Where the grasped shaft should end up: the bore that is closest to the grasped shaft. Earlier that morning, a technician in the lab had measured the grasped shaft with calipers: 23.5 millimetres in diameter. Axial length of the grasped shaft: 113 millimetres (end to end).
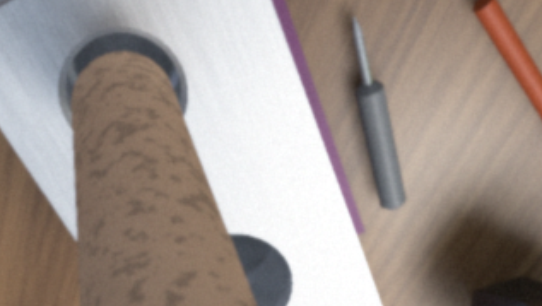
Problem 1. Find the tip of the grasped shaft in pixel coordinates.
(123,106)
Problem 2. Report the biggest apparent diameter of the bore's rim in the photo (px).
119 px
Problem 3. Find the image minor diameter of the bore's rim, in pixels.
114 px
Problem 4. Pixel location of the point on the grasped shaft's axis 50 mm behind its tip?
(144,205)
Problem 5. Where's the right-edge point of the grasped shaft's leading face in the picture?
(175,107)
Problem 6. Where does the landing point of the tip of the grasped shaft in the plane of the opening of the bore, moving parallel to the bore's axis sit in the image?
(123,99)
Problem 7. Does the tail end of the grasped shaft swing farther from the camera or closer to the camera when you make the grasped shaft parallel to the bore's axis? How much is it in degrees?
Farther, 3°
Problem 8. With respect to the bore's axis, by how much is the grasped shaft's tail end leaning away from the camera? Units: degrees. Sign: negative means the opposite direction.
-3
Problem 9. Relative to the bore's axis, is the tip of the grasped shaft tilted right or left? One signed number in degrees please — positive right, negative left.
-4
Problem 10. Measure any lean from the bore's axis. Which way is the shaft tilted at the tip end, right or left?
Left
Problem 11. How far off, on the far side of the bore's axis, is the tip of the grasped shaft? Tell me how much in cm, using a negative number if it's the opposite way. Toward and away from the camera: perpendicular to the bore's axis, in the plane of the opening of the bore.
0.08
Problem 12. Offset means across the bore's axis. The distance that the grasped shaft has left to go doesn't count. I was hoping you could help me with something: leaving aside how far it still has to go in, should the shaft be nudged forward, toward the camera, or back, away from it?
forward
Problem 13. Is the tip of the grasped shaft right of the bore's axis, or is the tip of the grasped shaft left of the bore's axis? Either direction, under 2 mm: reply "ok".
ok
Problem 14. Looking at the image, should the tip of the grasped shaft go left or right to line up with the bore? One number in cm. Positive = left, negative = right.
0.00
